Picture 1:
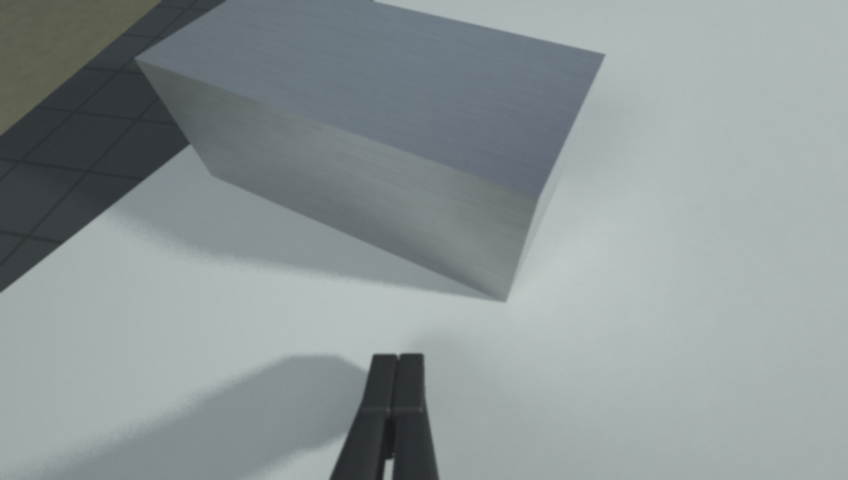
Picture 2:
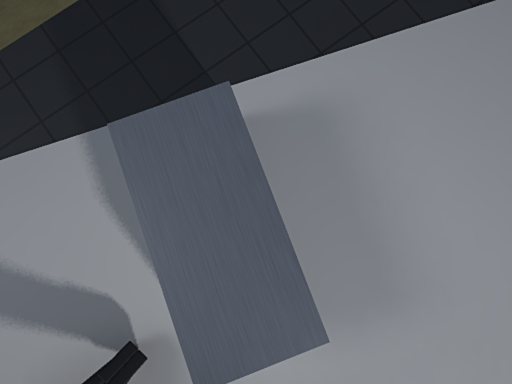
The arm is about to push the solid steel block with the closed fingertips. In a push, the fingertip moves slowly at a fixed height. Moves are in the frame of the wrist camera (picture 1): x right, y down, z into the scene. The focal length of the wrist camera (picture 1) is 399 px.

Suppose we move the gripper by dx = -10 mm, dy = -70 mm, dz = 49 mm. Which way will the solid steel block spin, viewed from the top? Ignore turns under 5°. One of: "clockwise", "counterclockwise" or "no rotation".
counterclockwise

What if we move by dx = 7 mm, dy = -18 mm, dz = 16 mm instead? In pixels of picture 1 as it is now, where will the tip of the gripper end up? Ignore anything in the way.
(424, 300)

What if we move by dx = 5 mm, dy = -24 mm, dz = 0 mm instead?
(419, 288)

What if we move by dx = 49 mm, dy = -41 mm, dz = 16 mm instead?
(554, 231)
